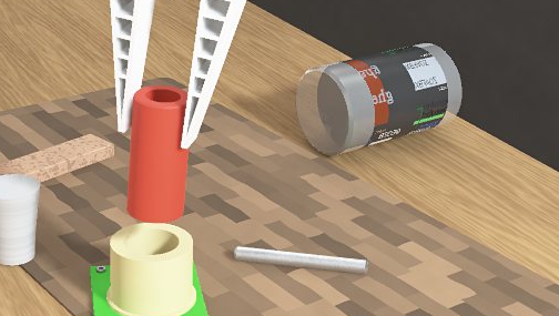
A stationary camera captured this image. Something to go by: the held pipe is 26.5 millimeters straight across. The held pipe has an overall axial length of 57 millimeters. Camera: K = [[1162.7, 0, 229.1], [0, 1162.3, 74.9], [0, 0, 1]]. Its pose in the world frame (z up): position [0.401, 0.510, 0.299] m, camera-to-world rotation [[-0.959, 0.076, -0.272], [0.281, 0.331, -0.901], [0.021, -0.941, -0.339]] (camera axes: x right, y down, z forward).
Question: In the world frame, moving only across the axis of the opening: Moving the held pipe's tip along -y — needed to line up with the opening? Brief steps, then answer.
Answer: Move right ≈ -1.7 mm, along [-0.98, 0.22, 0.00]
Move to the far side ≈ 11.1 mm, along [-0.22, -0.98, 0.00]
y: -1.7 × 0.22 + 11.1 × -0.98 = -11.3 mm
So: Yes
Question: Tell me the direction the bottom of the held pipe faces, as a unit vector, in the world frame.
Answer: [0.06, -0.04, -1.00]
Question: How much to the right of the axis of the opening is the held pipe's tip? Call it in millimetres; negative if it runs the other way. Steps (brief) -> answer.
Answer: Bottom at (155, 209), opening at (151, 241)
Gap along the axis ≈ 22.5 mm
Pushed straight in, it lands at (155, 252)
Its miss has a component of 3.5 px right
Scale that way ≈ 2.11 px/mm
Offset = 3.5 / 2.11 = 1.7 mm
So: 1.7
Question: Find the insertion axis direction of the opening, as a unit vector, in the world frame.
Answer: [0.00, 0.00, -1.00]
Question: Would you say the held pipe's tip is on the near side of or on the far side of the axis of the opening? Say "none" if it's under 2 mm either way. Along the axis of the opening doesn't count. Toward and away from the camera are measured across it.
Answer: Near side
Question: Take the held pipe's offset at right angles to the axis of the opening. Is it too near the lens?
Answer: Yes
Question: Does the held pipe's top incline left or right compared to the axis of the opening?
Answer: Right
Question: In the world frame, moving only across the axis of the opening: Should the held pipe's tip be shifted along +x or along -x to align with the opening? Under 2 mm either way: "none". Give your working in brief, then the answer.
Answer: Move right ≈ -1.7 mm, along [-0.98, 0.22, 0.00]
Move to the far side ≈ 11.1 mm, along [-0.22, -0.98, 0.00]
x: -1.7 × -0.98 + 11.1 × -0.22 = -0.8 mm
So: none
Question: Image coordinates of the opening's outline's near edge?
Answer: (151, 254)
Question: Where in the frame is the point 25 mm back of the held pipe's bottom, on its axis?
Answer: (158, 161)
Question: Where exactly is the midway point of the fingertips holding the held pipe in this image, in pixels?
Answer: (157, 134)
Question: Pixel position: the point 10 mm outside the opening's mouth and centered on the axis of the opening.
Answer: (151, 222)
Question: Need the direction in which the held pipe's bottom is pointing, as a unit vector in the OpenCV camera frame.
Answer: [-0.09, 0.93, 0.36]
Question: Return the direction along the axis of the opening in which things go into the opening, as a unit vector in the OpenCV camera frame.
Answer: [-0.02, 0.94, 0.34]
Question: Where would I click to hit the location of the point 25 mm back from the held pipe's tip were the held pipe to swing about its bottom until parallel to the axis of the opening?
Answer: (155, 160)
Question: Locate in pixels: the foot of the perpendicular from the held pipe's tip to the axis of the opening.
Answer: (151, 199)
